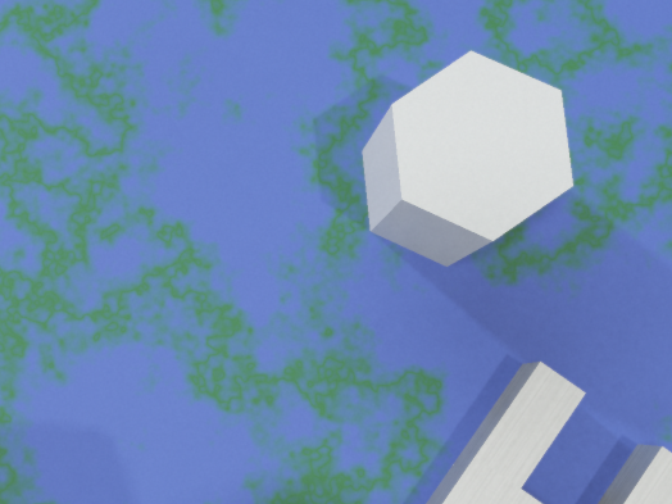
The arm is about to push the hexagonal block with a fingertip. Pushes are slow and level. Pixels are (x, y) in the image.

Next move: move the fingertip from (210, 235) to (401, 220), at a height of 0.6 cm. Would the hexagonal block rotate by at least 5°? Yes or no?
Yes
